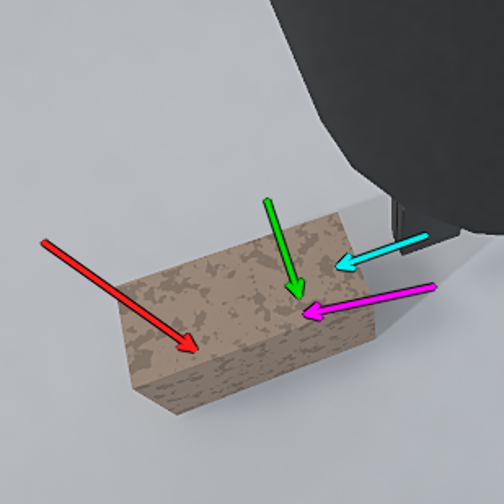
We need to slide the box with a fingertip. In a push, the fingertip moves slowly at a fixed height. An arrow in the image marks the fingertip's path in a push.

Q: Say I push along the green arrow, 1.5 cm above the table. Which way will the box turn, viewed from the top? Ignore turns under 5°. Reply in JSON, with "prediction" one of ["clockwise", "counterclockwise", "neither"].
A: {"prediction": "clockwise"}

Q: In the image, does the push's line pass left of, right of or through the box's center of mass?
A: Right of it

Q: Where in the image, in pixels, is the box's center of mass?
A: (256, 314)

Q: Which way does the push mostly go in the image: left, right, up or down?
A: down

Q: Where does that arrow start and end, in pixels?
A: From (267, 200) to (298, 295)
